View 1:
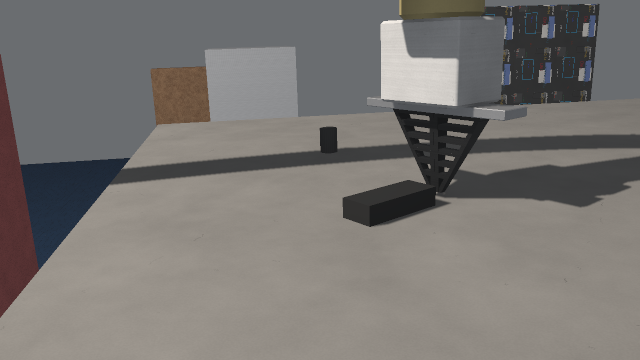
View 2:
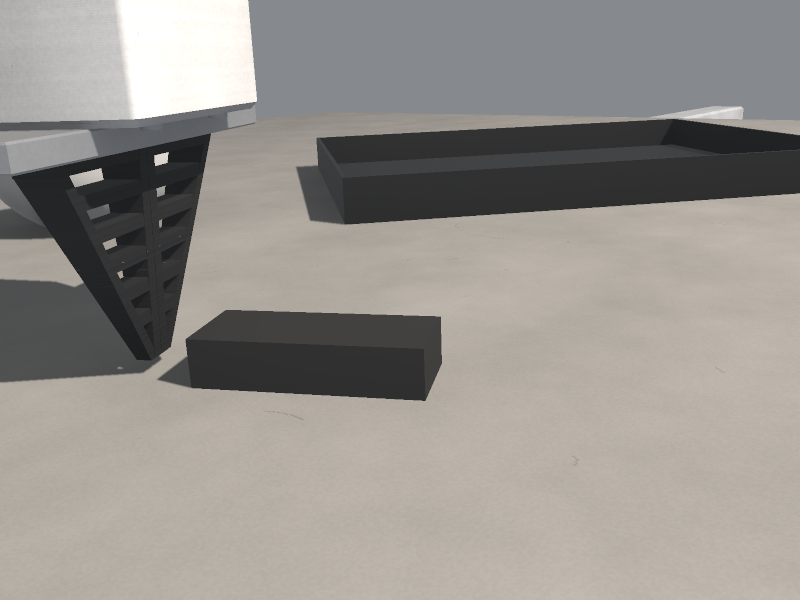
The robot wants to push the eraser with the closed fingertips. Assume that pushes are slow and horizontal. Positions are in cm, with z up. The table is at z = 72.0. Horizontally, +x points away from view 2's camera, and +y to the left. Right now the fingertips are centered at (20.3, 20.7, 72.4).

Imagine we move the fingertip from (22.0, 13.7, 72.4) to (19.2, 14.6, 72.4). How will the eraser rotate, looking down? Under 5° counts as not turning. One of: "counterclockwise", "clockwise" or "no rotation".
clockwise
